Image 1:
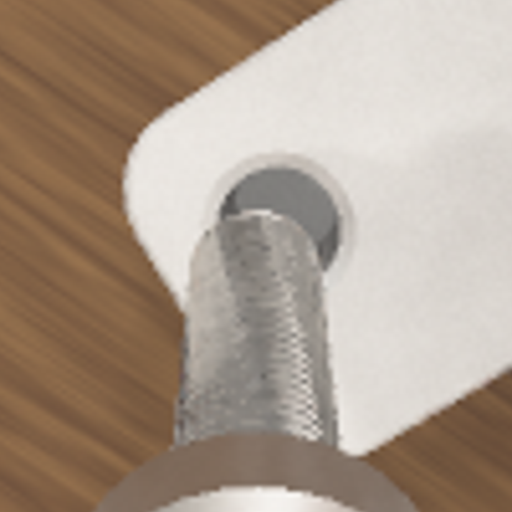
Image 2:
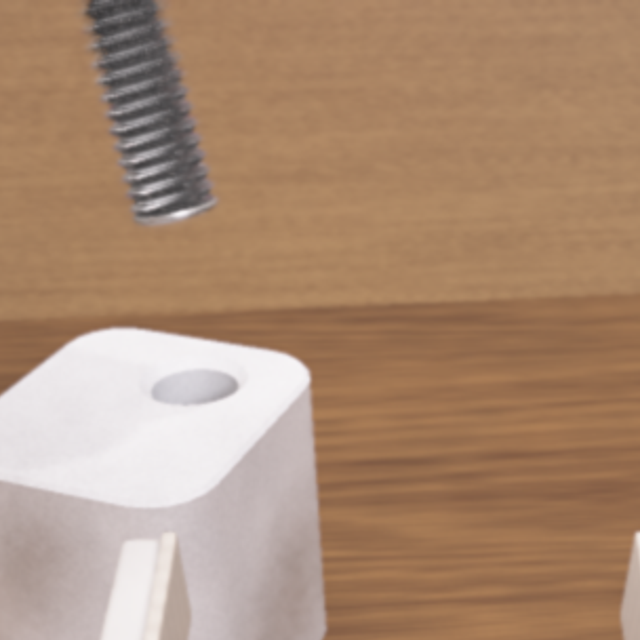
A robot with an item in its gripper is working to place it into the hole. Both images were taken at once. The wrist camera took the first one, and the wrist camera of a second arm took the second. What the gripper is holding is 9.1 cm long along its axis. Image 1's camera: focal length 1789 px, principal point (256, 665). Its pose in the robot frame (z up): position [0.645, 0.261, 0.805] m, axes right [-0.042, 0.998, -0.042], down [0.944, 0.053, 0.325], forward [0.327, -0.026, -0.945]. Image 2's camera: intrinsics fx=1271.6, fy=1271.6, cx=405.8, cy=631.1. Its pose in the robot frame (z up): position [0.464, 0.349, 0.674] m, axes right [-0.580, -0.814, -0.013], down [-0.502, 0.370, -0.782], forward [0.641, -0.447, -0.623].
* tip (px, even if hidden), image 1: (255, 273)
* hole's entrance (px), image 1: (277, 232)
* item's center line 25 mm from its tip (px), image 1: (255, 352)
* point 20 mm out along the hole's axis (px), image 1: (273, 248)
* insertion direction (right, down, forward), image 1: [0.04, -0.32, 0.94]
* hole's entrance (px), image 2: (193, 379)
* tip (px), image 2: (176, 213)
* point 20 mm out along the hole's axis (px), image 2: (181, 280)
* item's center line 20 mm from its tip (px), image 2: (144, 94)
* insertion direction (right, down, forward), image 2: [0.01, 0.78, 0.62]
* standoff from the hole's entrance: 31.5 mm
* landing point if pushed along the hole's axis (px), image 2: (196, 373)
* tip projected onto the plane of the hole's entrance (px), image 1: (265, 245)
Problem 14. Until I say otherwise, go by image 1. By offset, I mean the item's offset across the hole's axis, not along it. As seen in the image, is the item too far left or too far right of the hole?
Too far left
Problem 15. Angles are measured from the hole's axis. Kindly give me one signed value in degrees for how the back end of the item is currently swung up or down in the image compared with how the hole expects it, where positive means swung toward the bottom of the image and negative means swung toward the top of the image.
+13°
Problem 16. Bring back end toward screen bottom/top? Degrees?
Toward screen top, 13°
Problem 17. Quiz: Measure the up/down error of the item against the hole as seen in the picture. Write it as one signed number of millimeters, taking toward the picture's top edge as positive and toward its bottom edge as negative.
-1.7 mm
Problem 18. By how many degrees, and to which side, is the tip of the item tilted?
2° to the left
